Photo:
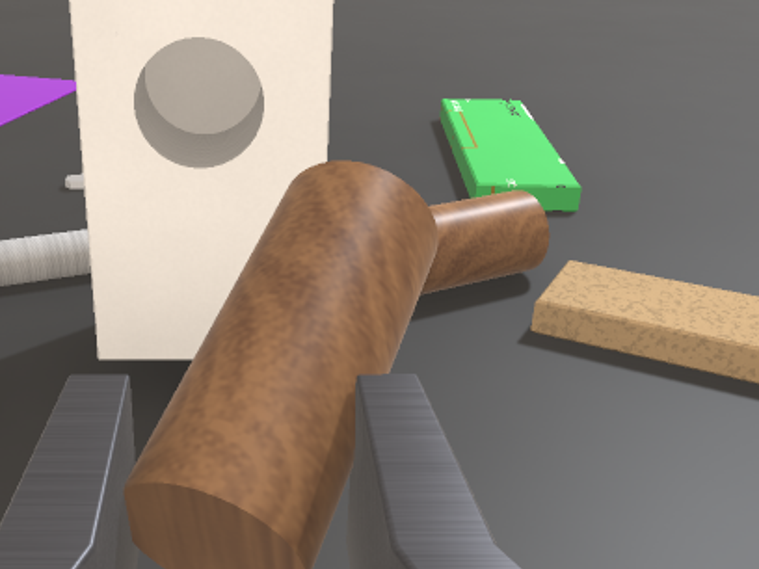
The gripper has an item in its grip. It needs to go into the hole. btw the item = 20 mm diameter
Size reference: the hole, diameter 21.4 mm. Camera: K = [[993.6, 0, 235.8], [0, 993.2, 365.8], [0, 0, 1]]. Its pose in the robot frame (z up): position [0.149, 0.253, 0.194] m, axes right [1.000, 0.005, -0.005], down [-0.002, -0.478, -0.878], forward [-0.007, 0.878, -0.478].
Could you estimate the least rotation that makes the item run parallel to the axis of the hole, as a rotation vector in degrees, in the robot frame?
[-22, 0, 22]

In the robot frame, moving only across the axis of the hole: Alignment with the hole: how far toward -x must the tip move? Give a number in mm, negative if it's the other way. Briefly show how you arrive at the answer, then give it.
Move to the right ≈ -21.4 mm, along [1.00, 0.00, 0.00]
Move toward the bottom of the picture ≈ -3.3 mm, along [0.00, 0.00, -1.00]
x: -21.4 × 1.0 + -3.3 × 0.0 = -21.4 mm
Final answer: 21.4

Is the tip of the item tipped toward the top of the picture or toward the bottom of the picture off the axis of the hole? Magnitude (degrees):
Up, 22°

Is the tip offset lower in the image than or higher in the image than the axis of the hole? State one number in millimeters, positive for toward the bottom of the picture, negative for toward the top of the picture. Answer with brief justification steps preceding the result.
Tip at (358, 226), hole at (199, 104)
Gap along the axis ≈ 47.5 mm
Pushed straight in, it lands at (328, 124)
Its miss has a component of 19.8 px toward the bottom of the picture
Scale that way ≈ 6.07 px/mm
Offset = 19.8 / 6.07 = 3.3 mm
Final answer: 3.3

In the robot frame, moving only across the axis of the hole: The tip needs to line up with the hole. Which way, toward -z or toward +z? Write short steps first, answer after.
Move to the right ≈ -21.4 mm, along [1.00, 0.00, 0.00]
Move toward the bottom of the picture ≈ -3.3 mm, along [0.00, 0.00, -1.00]
z: -21.4 × 0.0 + -3.3 × -1.0 = 3.3 mm
Final answer: +z

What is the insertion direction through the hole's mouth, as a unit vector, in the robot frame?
[0.00, 1.00, 0.00]

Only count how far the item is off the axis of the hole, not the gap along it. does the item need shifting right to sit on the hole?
no

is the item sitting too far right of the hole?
yes

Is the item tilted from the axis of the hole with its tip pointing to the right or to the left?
Right

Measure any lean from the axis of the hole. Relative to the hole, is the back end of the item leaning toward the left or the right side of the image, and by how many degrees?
Toward the left side, 22 degrees
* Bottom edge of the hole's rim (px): (200, 168)
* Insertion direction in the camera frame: [0.01, -0.48, 0.88]
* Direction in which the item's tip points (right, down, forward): [0.37, -0.73, 0.57]
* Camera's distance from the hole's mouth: 16.8 cm
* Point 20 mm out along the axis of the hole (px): (193, 138)
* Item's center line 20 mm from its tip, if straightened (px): (378, 293)
